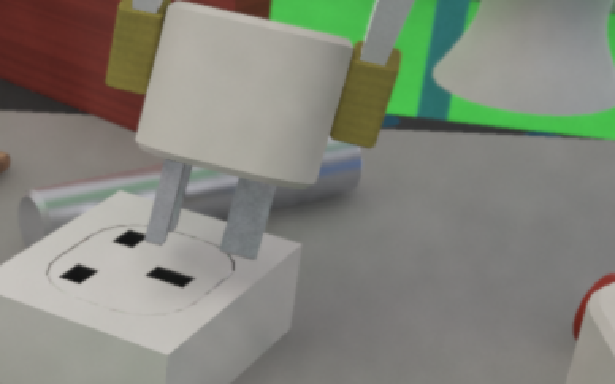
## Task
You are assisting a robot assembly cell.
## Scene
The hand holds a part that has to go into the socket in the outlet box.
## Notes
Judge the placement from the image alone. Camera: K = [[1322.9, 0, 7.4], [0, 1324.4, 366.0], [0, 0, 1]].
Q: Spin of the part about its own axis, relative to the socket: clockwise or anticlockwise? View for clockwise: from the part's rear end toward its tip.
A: Anticlockwise
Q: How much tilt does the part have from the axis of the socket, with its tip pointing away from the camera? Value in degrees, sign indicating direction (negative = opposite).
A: -17.3
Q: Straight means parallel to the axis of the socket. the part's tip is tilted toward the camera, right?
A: yes
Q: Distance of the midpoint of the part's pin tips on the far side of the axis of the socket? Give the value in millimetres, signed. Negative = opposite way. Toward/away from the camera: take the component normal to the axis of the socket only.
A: -8
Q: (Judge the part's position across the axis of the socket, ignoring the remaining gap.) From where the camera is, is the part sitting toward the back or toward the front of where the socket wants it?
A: front
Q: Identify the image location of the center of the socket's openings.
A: (141, 267)
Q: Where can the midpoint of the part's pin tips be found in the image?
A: (203, 246)
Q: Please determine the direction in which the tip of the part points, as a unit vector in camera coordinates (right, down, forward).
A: [-0.21, 0.94, 0.27]
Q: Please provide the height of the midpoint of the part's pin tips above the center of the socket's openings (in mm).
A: 10
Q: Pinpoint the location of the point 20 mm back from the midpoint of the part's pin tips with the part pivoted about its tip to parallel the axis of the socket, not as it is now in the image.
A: (211, 159)
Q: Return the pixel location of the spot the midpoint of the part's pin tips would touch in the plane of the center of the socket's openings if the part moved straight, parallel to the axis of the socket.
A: (199, 288)
